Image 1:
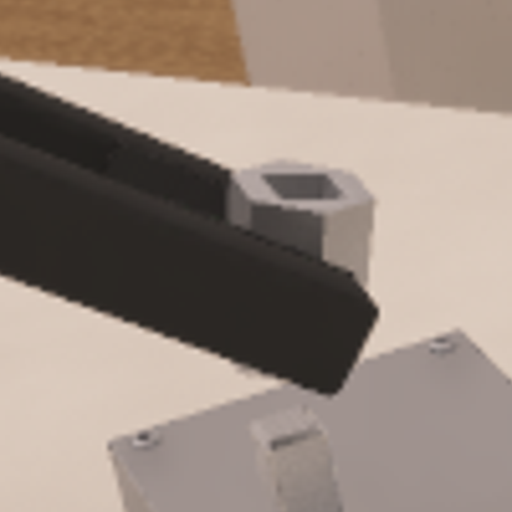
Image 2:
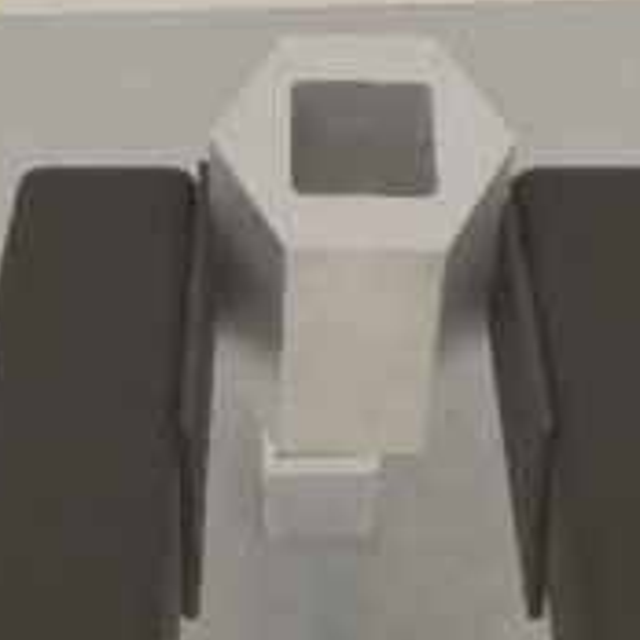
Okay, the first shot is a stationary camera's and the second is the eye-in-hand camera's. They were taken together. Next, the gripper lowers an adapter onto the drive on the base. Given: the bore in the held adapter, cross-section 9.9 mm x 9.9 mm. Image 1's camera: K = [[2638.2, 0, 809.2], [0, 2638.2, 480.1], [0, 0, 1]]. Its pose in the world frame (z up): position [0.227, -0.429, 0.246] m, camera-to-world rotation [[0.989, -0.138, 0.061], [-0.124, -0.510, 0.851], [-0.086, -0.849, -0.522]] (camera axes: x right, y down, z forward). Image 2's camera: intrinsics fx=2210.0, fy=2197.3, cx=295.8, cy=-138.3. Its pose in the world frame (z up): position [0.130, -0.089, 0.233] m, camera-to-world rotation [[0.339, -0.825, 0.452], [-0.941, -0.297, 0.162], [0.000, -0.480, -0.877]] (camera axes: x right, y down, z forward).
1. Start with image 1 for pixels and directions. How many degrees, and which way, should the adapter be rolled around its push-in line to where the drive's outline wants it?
2° counterclockwise.
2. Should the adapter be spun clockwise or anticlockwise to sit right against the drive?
anticlockwise
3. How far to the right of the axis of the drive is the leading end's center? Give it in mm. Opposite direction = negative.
2.3
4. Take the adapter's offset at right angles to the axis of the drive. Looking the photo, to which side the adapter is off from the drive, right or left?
Right
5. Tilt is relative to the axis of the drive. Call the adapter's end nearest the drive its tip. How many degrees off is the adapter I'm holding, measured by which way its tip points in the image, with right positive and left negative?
-15°
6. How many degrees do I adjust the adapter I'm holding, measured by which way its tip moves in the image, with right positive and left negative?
15°
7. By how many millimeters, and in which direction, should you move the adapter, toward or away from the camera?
1.6 mm away from the camera
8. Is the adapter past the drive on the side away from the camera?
No
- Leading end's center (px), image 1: [287, 356]
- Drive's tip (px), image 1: [286, 422]
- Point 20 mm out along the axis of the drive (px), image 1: [260, 305]
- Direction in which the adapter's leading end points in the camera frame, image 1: [-0.17, 0.89, 0.43]
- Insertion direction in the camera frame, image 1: [0.09, 0.85, 0.52]
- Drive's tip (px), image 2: [319, 412]
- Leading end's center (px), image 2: [347, 348]
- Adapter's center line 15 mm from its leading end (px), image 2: [355, 237]
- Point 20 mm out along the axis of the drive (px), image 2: [322, 342]
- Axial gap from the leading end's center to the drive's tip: 11.8 mm
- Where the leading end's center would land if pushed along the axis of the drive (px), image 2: [344, 388]
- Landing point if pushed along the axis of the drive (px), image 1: [302, 424]
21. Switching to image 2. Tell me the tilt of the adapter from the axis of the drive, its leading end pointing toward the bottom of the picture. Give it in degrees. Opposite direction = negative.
16
